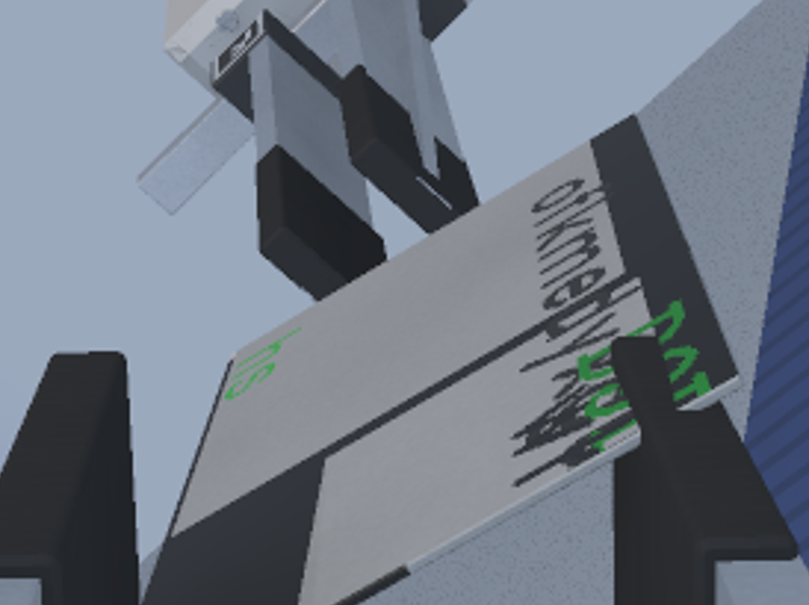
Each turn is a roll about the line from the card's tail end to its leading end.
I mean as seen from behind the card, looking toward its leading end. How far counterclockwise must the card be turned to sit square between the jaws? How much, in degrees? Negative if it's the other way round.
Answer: -31
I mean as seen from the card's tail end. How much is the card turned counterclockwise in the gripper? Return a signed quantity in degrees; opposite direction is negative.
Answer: 31
